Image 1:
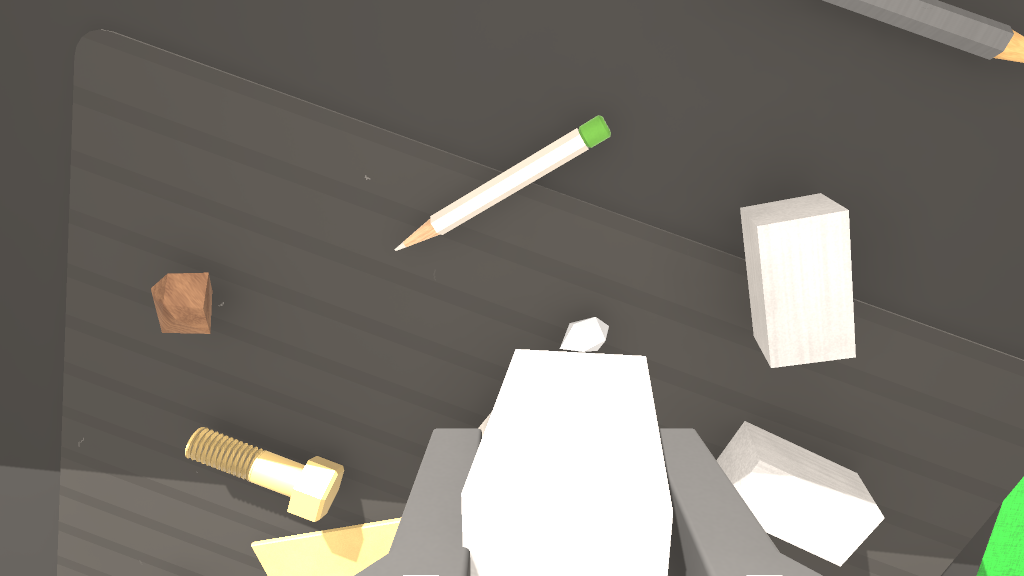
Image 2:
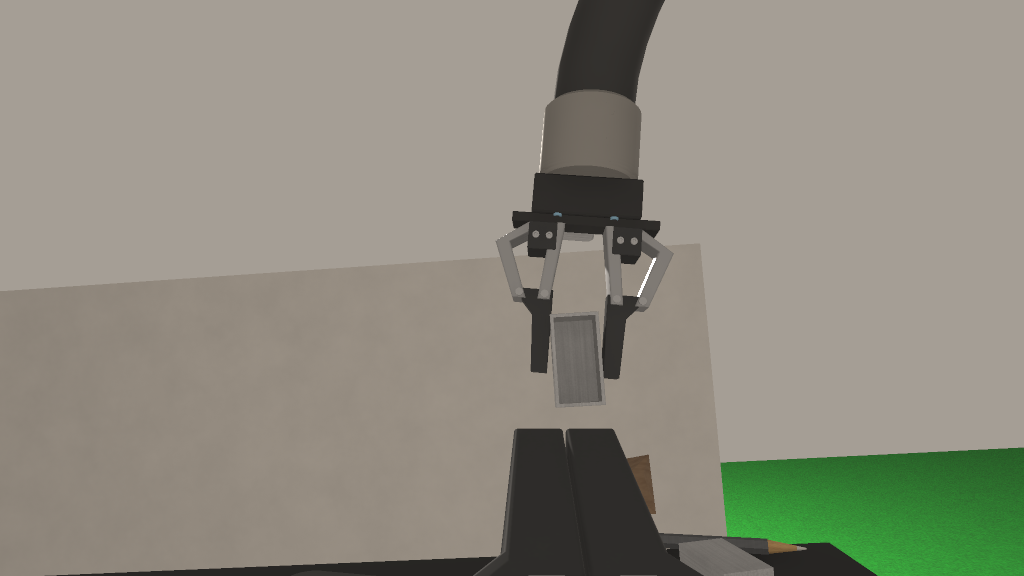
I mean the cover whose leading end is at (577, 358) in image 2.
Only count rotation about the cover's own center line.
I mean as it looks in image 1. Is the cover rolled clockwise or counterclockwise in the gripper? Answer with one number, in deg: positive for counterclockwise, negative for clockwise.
-8

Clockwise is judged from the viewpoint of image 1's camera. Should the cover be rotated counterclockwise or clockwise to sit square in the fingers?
Counterclockwise

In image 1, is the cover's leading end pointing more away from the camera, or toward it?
Away

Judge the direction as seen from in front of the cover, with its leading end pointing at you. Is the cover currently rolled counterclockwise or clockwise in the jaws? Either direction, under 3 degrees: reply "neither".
Counterclockwise

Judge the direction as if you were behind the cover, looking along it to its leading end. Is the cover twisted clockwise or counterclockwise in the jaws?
Clockwise
